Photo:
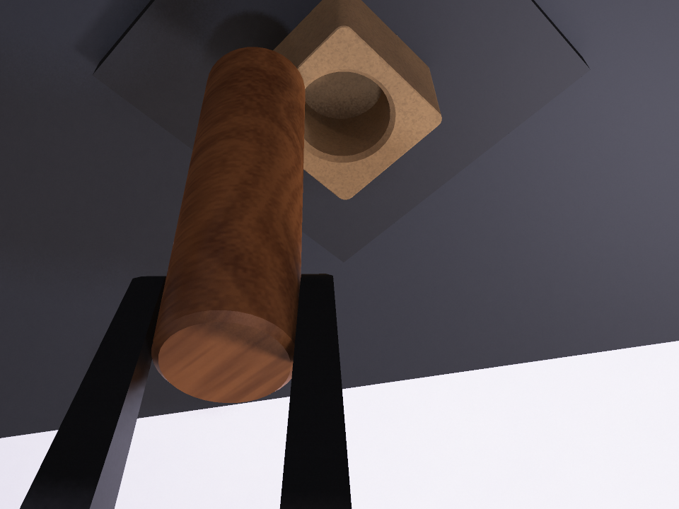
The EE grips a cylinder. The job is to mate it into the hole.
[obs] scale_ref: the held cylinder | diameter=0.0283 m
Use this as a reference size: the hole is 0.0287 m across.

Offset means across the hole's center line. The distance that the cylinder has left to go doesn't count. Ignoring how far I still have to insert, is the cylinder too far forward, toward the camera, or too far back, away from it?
It's too far forward.

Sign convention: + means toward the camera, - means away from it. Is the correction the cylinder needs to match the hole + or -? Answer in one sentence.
The correction is -.

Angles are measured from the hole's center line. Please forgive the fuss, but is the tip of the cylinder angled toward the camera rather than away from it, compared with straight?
Yes

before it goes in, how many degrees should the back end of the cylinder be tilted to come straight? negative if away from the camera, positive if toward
+4.4°

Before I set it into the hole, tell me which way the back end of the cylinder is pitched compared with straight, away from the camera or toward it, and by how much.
Away from the camera by 4.4°

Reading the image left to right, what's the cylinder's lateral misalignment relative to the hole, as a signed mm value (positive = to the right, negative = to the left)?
-25.9 mm
